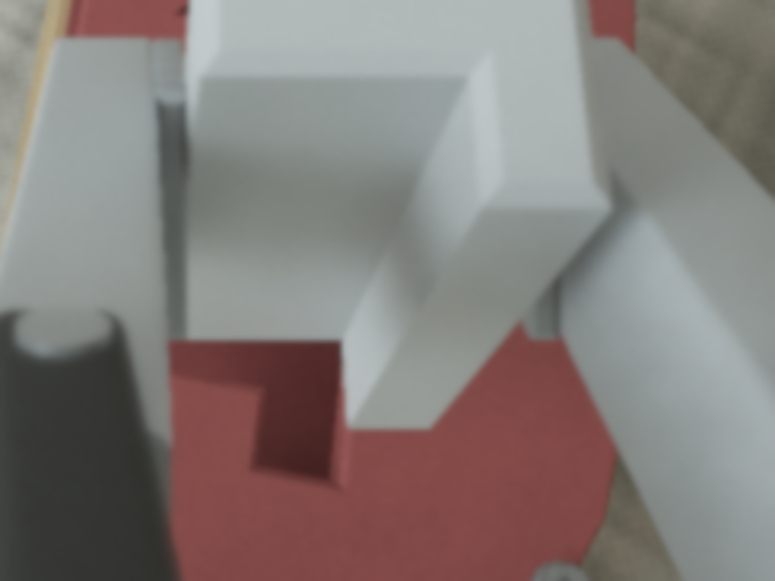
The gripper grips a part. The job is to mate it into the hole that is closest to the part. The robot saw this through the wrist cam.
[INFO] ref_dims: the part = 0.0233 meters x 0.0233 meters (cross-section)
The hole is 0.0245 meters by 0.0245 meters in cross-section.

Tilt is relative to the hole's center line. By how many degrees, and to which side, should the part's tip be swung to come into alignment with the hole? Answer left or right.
7 degrees, left

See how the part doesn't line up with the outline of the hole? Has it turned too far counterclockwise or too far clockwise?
counterclockwise

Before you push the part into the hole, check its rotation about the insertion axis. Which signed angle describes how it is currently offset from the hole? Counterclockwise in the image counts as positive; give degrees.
+10°

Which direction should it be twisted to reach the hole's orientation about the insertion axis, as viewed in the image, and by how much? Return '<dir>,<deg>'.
clockwise,10

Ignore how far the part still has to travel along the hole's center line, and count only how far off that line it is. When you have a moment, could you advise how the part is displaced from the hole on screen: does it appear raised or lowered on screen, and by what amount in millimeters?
Lowered, 1.0 mm

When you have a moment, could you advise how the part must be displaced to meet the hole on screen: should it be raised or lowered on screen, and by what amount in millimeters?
Raised, 1.0 mm
